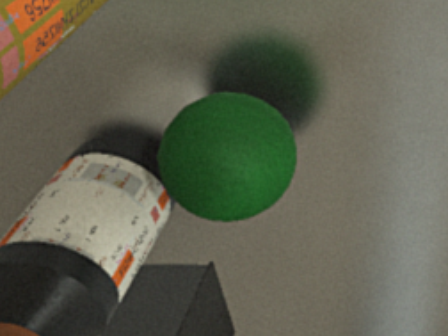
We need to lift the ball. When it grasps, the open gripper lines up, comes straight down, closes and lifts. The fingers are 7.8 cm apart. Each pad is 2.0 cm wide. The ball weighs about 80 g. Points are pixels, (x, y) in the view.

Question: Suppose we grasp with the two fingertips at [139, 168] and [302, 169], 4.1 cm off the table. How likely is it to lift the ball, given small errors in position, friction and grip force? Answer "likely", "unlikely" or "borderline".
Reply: borderline
